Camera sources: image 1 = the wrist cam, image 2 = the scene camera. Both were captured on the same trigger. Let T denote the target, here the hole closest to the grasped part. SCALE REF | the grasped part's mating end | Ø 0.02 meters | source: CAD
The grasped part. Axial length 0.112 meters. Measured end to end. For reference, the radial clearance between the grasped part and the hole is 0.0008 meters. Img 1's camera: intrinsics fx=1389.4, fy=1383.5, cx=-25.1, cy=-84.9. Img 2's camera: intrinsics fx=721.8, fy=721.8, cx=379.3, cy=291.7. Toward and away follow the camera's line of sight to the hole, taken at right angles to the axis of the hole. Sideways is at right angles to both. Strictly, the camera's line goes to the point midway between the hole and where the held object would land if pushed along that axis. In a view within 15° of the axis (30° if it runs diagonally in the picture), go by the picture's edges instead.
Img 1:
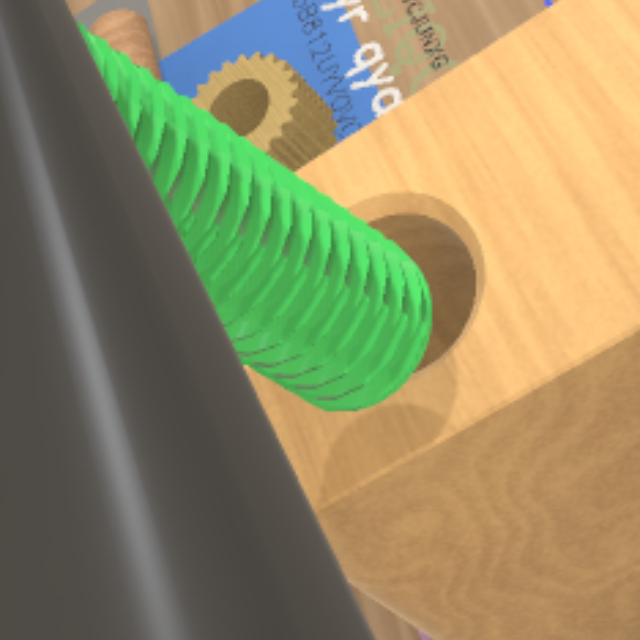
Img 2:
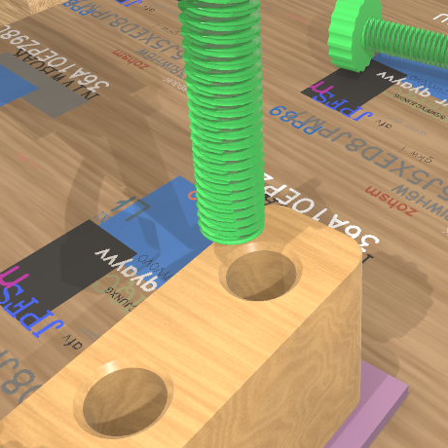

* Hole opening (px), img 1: (383, 286)
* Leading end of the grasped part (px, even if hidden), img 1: (358, 326)
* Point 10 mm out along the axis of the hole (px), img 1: (341, 248)
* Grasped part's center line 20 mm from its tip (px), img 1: (244, 253)
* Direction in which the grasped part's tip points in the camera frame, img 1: [0.72, 0.52, 0.47]
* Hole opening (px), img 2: (260, 270)
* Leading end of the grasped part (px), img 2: (232, 226)
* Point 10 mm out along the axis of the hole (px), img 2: (257, 246)
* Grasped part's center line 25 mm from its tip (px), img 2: (228, 154)
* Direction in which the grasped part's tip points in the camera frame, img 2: [-0.09, 0.73, 0.67]
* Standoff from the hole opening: 11.2 mm
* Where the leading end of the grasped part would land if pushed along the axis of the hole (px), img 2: (236, 252)
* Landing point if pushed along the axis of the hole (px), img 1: (406, 368)

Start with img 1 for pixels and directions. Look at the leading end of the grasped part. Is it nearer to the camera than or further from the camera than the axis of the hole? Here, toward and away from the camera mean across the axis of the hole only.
Nearer

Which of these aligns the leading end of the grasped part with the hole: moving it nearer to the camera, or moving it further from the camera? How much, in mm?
9.8 mm further

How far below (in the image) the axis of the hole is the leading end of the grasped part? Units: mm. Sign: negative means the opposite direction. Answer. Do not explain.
5.4

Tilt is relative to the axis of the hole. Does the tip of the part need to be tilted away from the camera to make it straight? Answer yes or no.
yes

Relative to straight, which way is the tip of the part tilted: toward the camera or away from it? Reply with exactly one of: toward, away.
toward
